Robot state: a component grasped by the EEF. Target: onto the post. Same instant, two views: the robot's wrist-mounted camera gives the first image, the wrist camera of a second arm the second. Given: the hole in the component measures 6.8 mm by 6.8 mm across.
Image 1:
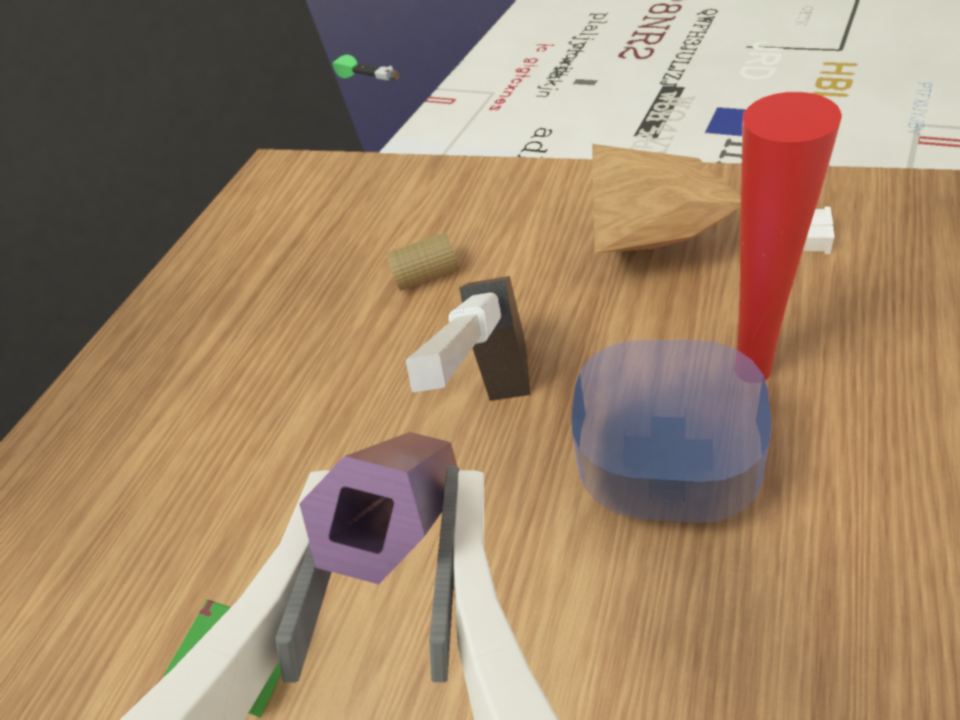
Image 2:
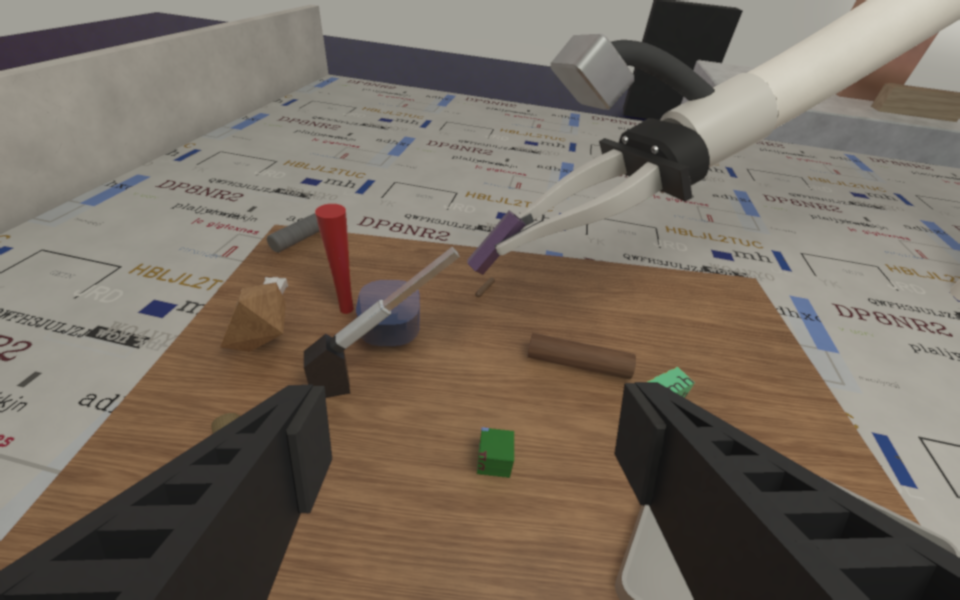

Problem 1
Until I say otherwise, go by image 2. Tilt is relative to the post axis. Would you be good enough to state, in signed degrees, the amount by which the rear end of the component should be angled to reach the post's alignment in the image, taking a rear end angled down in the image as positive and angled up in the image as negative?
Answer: +12°
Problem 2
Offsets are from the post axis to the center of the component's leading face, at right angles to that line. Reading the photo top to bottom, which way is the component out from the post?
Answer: Toward the bottom
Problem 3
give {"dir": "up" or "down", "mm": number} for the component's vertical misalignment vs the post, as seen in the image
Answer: {"dir": "down", "mm": 16.3}
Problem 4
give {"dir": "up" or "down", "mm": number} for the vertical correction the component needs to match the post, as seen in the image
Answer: {"dir": "up", "mm": 16.3}
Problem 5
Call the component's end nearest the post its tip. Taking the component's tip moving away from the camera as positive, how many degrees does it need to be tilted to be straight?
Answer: -5°
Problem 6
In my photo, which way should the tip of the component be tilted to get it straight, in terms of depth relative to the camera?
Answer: Toward the camera
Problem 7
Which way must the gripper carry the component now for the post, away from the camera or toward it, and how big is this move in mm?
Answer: Toward the camera, 8.0 mm.
